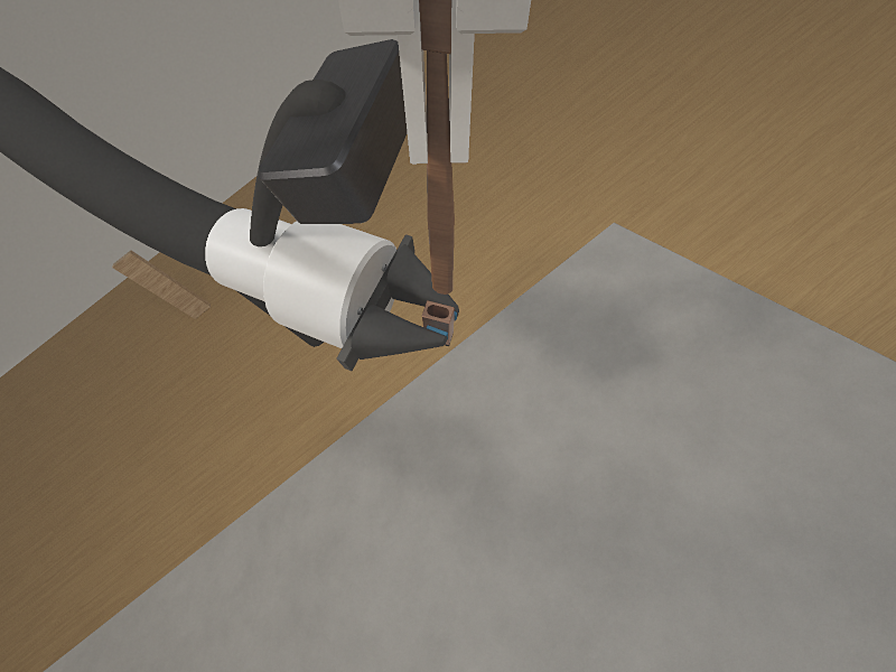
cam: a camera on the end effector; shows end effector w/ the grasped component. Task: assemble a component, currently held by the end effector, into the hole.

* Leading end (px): [442, 291]
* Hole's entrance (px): [438, 311]
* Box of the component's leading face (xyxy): [436, 288, 448, 294]
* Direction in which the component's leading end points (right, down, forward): [0.00, 0.38, 0.92]
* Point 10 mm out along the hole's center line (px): [437, 304]
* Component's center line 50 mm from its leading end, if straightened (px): [441, 234]
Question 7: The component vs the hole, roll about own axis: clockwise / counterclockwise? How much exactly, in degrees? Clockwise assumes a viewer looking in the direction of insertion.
Counterclockwise, 3°
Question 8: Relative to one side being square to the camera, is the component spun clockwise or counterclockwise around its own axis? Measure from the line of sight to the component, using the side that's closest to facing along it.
Clockwise
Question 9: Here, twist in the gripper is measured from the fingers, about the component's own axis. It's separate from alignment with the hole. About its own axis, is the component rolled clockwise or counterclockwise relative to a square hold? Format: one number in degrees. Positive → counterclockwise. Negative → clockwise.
-15
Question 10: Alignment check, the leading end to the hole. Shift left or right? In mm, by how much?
Left, 3.0 mm
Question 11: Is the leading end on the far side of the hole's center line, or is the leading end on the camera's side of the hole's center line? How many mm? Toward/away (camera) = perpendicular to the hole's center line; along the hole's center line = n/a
Camera's side, 0.1 mm
